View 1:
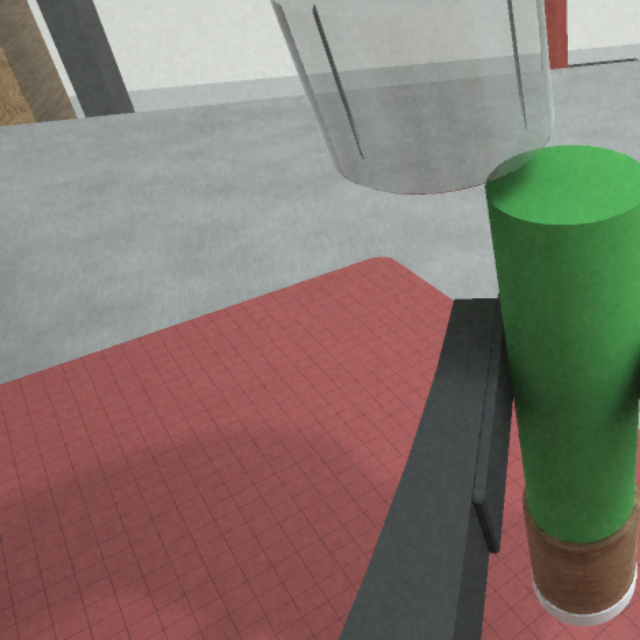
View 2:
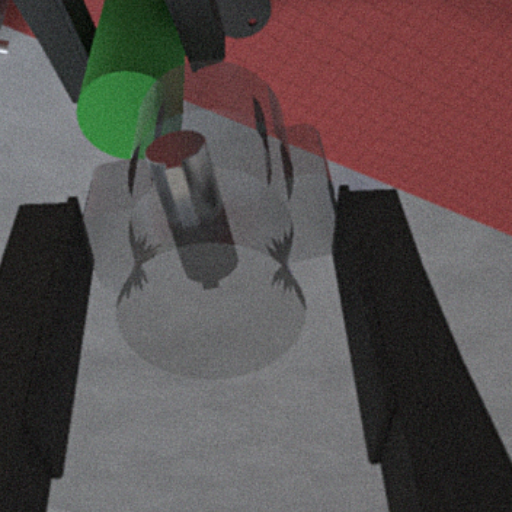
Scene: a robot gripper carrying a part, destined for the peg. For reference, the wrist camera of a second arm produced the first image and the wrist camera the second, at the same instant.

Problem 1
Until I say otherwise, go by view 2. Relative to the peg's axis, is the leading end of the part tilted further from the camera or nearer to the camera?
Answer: further

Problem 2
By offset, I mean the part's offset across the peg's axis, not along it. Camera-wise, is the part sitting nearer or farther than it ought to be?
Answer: nearer
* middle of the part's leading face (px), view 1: (443, 132)
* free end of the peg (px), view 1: (567, 181)
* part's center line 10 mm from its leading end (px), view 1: (422, 39)
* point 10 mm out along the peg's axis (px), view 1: (563, 90)
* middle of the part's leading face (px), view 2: (211, 127)
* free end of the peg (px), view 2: (129, 117)
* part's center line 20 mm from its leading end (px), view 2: (211, 196)
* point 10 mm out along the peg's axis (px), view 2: (124, 152)
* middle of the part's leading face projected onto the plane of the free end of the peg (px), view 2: (210, 113)
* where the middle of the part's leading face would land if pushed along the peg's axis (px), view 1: (449, 169)
